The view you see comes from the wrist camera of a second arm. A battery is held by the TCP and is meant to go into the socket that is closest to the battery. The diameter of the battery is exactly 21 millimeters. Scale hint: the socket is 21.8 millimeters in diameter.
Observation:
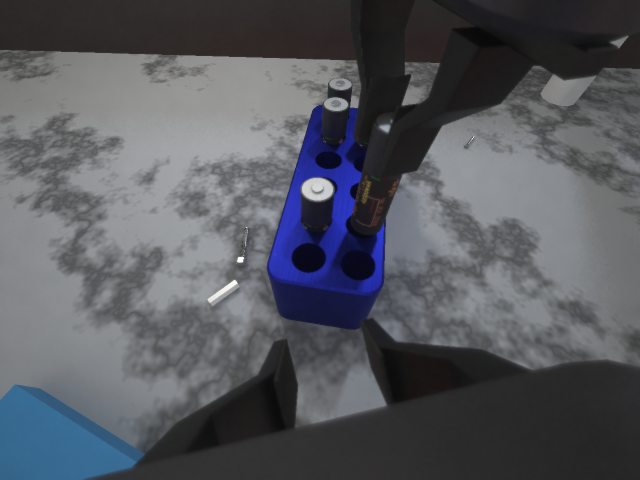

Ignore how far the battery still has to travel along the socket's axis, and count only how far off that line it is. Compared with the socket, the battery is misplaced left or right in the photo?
Right
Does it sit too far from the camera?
No.
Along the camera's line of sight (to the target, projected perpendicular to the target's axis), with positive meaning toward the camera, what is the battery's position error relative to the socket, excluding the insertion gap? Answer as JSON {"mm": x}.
{"mm": 2.8}
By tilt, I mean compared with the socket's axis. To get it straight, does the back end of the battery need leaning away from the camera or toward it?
Toward the camera
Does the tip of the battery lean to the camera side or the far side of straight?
It leans to the camera side, by 3°.
